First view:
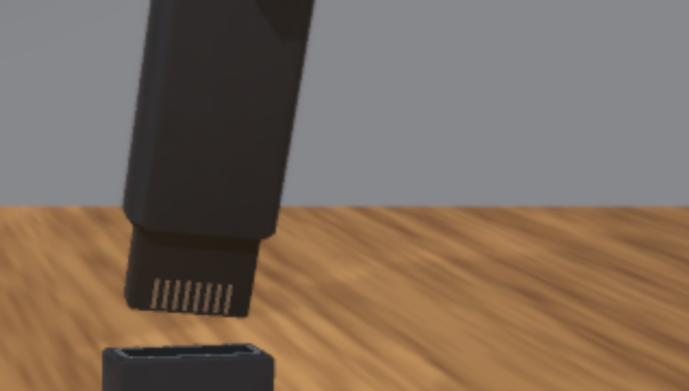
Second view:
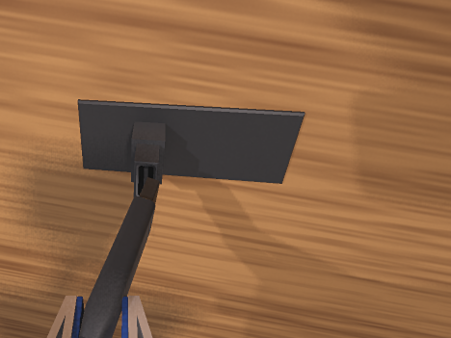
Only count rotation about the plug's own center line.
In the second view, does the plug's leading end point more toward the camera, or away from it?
away

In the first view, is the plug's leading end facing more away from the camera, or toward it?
away

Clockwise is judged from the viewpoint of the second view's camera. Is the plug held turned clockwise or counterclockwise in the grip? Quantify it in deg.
4.6° clockwise
